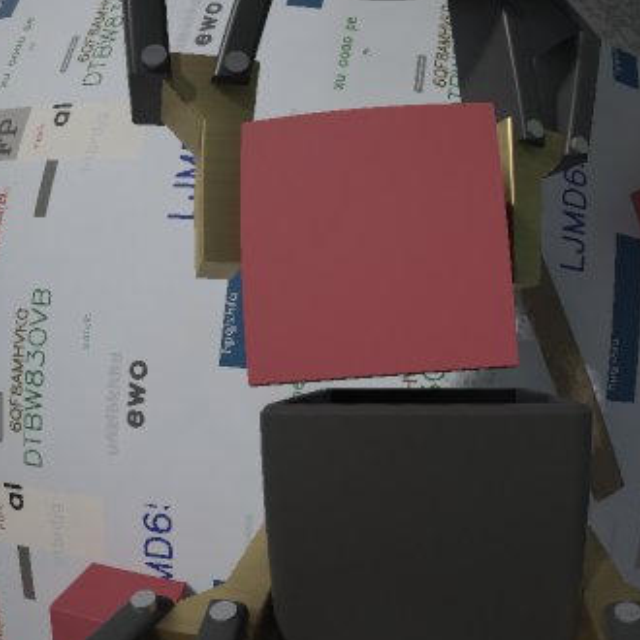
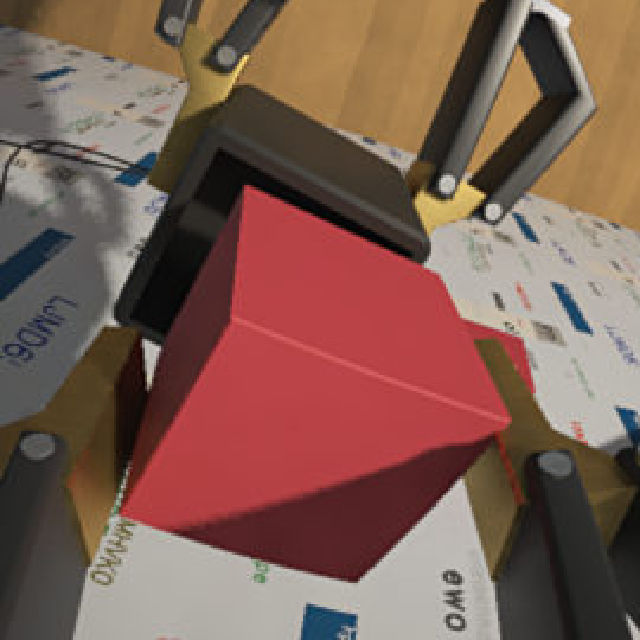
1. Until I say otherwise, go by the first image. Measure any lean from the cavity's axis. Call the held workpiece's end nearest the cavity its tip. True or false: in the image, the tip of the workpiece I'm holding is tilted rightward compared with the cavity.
True
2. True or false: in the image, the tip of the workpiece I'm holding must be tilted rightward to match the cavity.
False
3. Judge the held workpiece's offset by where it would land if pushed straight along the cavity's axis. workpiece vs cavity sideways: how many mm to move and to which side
8 mm, right
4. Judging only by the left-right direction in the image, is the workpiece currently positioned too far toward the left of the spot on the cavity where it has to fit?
Yes
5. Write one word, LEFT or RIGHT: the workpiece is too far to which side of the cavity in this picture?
LEFT
